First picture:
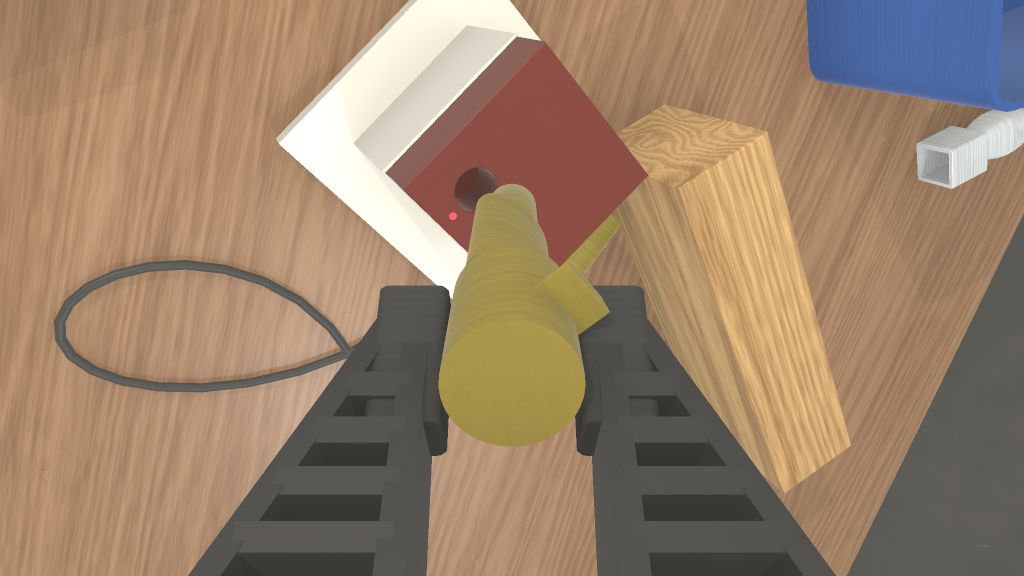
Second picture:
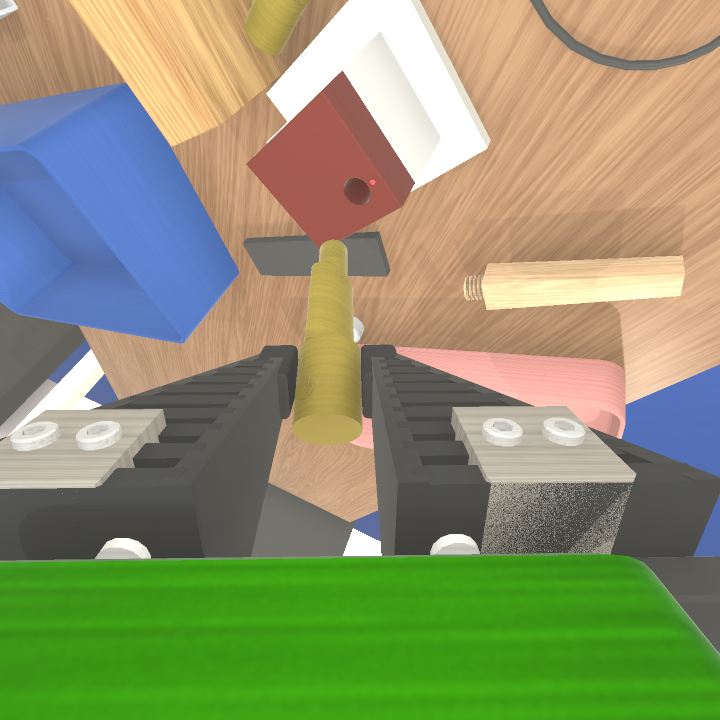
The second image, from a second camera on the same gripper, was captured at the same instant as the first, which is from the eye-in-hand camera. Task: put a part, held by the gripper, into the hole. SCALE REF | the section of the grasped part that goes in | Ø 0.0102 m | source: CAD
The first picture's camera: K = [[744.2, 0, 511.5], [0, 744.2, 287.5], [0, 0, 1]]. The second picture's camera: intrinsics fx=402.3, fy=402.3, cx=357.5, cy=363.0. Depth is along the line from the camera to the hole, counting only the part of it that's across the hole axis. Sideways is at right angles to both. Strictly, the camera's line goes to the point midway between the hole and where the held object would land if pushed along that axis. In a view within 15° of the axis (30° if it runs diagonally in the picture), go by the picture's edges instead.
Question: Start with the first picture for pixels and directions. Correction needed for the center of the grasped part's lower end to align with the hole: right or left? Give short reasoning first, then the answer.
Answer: Tip at (511, 206), hole at (477, 190)
Gap along the axis ≈ 31.0 mm
Pushed straight in, it lands at (465, 173)
Its miss has a component of 11.1 px left
Scale that way ≈ 3.8 px/mm
Offset = 11.1 / 3.8 = 2.9 mm
Answer: Right
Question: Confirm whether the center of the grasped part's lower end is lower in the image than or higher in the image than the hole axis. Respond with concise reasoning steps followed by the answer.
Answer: Tip at (511, 206), hole at (477, 190)
Gap along the axis ≈ 31.0 mm
Pushed straight in, it lands at (465, 173)
Its miss has a component of 17.9 px toward the top of the picture
Scale that way ≈ 3.9 px/mm
Offset = 17.9 / 3.9 = 4.6 mm
Answer: Higher
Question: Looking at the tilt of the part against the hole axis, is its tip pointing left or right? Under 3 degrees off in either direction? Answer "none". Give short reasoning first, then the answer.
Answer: Tip at (511, 206)
50 mm back along its center line: (511, 307)
If it were straight, that would be at (631, 290)
The difference has a component of 110.1 px left
At about 5.94 px/mm, that's 110.1 / 5.94 = 18.5 mm
Its tail end leans asin(18.5 / 50) = 22° that way, so its tip points right
Answer: Right
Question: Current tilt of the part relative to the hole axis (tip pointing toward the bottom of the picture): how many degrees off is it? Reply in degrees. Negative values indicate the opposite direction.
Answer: -1
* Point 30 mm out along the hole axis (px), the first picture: (522, 224)
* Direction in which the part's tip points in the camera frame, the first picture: [0.00, -0.41, 0.91]
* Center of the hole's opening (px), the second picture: (356, 192)
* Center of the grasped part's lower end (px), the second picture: (333, 250)
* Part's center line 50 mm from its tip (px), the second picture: (329, 360)
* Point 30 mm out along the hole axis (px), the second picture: (326, 236)
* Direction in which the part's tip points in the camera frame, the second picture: [-0.01, -0.81, 0.59]
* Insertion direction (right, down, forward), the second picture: [0.36, -0.76, 0.54]
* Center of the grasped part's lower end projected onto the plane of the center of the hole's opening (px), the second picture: (363, 204)
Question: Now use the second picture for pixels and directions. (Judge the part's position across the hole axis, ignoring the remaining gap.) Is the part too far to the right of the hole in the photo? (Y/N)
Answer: Y
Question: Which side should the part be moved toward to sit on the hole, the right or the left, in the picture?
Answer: left
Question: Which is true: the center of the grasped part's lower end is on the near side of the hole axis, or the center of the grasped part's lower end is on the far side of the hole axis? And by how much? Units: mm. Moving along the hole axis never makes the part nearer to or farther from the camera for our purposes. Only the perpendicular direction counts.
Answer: Far side, 2.7 mm
